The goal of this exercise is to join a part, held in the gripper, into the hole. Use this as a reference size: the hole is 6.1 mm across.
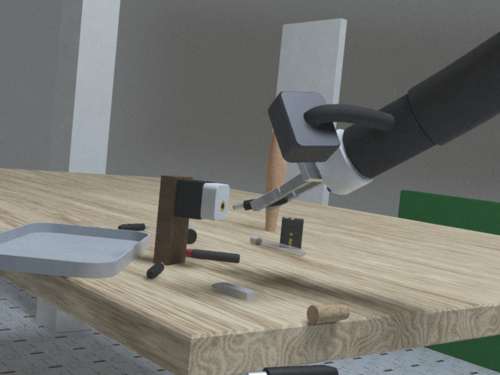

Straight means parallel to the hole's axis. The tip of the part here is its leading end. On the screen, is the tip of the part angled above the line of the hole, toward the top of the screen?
No
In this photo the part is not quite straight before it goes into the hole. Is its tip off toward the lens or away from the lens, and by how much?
Toward the lens, 11°
